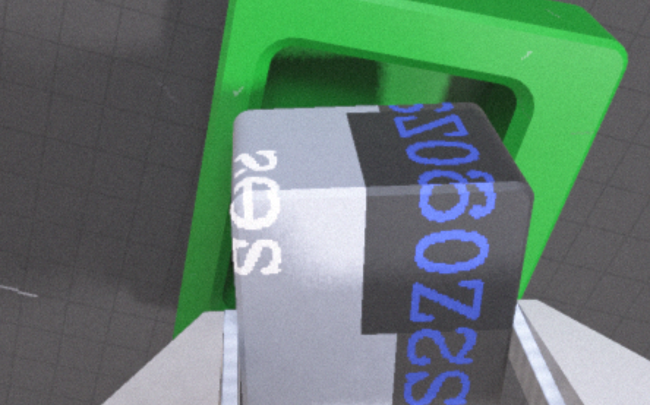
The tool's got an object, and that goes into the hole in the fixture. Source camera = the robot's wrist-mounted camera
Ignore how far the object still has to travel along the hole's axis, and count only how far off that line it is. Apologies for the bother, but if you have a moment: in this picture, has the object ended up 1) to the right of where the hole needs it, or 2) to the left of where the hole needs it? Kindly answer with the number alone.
2

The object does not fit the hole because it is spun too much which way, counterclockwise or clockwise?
counterclockwise

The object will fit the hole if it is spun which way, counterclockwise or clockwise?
clockwise

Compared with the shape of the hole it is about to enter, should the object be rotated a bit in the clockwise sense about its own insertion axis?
Yes

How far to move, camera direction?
2.4 mm toward the camera.

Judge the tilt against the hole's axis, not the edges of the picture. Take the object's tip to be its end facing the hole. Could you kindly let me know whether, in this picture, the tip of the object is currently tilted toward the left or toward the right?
The tip is tilted toward the left.
